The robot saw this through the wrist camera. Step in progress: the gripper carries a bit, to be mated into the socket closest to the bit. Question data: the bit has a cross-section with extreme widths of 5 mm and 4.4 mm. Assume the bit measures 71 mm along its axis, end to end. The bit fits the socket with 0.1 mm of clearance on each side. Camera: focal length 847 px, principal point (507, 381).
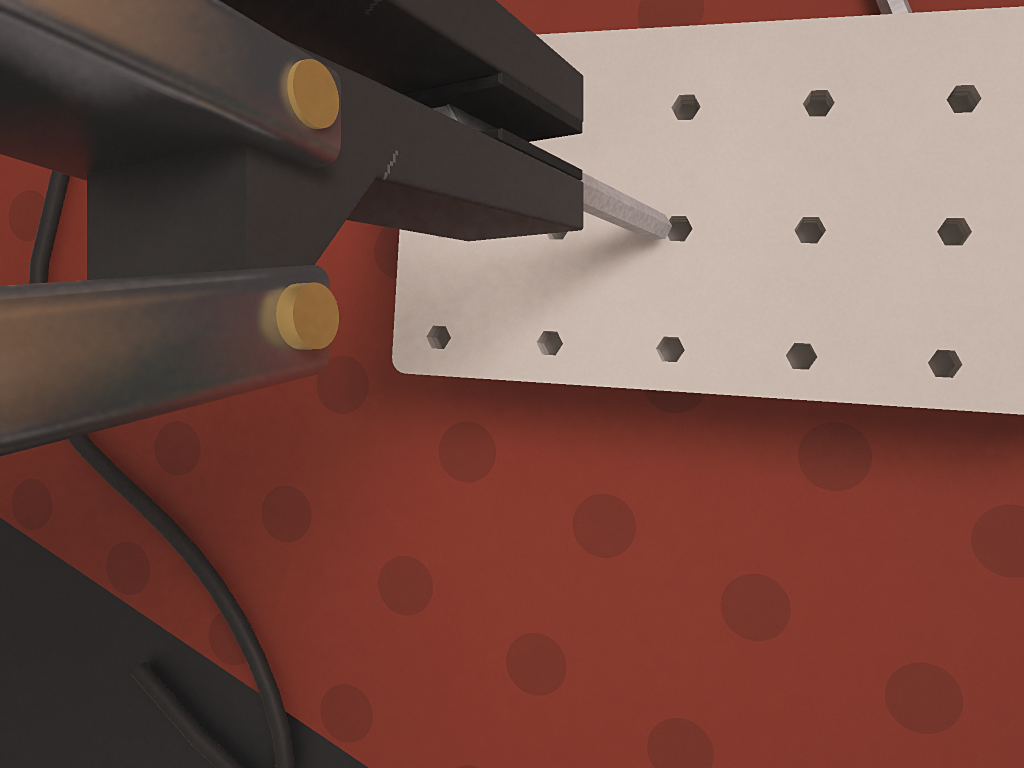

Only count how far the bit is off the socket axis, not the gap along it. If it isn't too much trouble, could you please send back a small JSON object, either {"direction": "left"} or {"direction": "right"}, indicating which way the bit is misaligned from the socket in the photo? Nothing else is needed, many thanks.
{"direction": "left"}
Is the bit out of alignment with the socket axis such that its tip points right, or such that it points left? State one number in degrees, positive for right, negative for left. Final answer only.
13
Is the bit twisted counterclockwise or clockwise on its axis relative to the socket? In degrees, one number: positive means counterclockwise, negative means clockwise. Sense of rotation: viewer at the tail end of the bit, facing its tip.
4
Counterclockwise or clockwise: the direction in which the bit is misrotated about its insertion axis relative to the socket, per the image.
counterclockwise
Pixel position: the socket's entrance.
(678, 228)
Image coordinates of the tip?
(659, 227)
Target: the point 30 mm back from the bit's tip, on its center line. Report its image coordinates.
(591, 196)
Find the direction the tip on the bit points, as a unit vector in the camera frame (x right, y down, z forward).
[0.50, 0.00, 0.87]
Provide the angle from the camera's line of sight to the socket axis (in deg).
11 degrees
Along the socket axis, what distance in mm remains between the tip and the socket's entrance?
Hard to tell from nearly end-on: probably 0 to 17 mm. A look from the side would settle it.
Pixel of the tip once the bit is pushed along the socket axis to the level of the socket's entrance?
(660, 229)
